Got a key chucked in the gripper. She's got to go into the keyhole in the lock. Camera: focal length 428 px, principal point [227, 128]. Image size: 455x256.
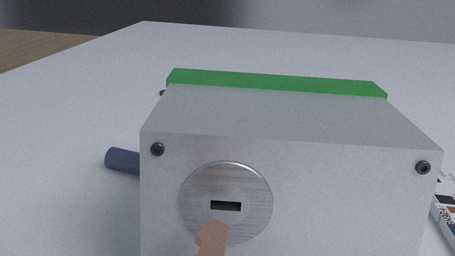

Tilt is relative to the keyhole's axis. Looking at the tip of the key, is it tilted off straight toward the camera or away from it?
Away
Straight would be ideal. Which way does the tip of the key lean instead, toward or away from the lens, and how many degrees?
Away from the lens, 4°
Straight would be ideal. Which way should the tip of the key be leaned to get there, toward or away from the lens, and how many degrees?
Toward the lens, 4°
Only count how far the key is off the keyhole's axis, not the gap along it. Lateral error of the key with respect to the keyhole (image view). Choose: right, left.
Left
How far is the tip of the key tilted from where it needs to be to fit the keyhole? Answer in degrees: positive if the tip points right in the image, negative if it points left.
+3°
